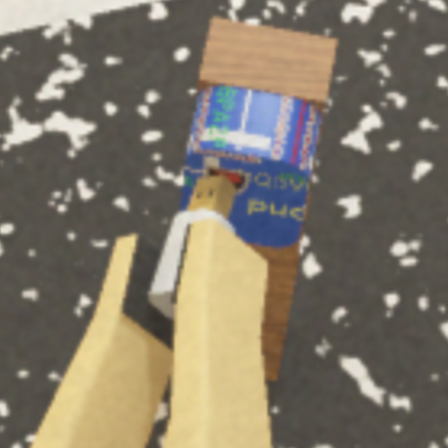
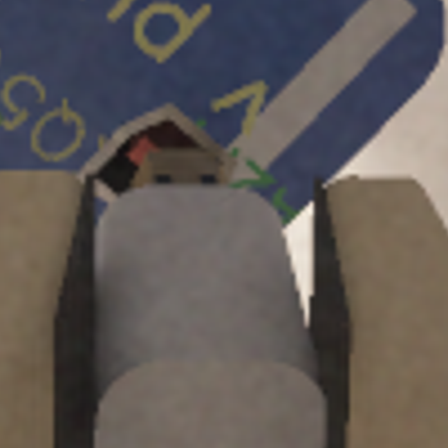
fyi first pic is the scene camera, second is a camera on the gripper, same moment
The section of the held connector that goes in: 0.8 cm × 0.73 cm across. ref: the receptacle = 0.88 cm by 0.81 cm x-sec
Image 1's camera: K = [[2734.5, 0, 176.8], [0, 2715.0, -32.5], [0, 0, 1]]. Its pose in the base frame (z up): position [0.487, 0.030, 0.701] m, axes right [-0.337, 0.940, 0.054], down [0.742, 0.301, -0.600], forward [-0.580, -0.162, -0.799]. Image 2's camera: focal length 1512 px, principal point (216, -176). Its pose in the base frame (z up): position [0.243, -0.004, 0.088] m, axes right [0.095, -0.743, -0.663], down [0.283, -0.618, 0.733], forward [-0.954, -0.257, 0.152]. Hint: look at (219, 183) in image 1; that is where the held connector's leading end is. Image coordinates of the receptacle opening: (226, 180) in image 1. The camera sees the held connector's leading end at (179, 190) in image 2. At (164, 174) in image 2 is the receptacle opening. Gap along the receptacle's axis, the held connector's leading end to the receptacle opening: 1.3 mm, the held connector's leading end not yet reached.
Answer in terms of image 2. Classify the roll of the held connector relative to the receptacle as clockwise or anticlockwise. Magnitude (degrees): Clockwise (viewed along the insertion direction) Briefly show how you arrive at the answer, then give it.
Across its leading end, its midline runs from (131, 189) to (227, 191)
Matched to the receptacle, that would run from (143, 161) to (215, 218)
So it's rolled about 38° anticlockwise
=> Anticlockwise, 38 deg

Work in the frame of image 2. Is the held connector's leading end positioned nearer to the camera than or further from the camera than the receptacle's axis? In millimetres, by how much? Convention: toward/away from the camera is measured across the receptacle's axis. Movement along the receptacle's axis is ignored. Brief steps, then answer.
Image 2: leading end at (179, 190), receptacle at (164, 174)
Image 1: leading end at (219, 183), receptacle at (226, 180)
Let g be the gap along the axis, d the offset away from image 2's camera, and s the offset to the right in image 2
s ≈ 1.5 mm
In image 2 it looks 1.1 mm out along the axis: 0.4 g + 0.92 d - 0.01 s = 1.1
In image 1 it looks 1.3 mm out along the axis: 0.84 g - 0.44 d + 0.32 s = 1.3
Solving: g = 1.3 mm, d = 0.6 mm
=> Further, 0.6 mm

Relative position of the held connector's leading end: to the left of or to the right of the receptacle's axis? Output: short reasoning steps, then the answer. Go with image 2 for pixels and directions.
Leading end at (179, 190), receptacle at (164, 174)
Gap along the axis ≈ 1.3 mm
Pushed straight in, it lands at (180, 184)
Its miss has a component of 17.5 px to the right
Scale that way ≈ 12.0 px/mm
Offset = 17.5 / 12.0 = 1.5 mm
=> Right

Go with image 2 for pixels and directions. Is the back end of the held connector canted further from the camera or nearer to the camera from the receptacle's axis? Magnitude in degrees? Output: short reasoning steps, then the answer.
If it were straight, the held connector would be seen about 24° from end-on
It's seen about 26° from end-on
Its back end leans 26 - 24 = 2° further from the camera, so its leading end points nearer to the camera
=> Further, 2 deg

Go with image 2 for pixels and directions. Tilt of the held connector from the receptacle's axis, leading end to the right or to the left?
Left
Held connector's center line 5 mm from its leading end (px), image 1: (213, 200)
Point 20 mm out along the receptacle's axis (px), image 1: (212, 247)
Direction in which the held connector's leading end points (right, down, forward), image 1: [0.28, -0.79, 0.55]
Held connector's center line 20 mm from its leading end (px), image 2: (194, 318)
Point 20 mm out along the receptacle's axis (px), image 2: (146, 290)
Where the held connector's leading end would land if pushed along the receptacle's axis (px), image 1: (220, 179)

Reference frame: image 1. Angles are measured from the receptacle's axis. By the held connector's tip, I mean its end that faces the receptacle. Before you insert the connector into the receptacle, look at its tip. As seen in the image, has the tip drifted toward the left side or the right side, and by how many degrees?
The right side, 6 degrees

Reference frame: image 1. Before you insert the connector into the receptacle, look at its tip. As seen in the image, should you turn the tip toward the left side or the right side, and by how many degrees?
The left side, 6 degrees
